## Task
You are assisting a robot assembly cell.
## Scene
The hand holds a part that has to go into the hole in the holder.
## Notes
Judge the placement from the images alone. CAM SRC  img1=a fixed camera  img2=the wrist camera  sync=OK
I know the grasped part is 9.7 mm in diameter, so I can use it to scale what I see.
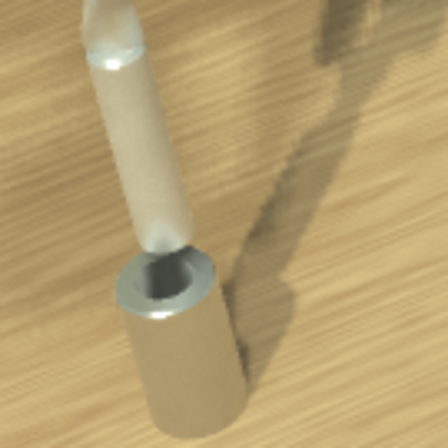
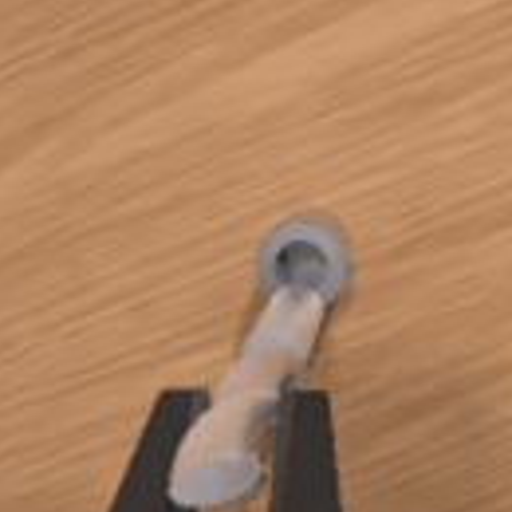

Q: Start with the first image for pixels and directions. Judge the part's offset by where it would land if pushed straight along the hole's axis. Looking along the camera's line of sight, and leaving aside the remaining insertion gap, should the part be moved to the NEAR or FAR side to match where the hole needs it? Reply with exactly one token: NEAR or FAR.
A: NEAR
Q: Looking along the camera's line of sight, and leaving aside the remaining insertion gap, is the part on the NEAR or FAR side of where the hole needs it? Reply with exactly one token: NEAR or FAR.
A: FAR
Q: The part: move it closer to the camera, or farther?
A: Closer
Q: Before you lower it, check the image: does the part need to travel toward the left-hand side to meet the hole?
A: Yes
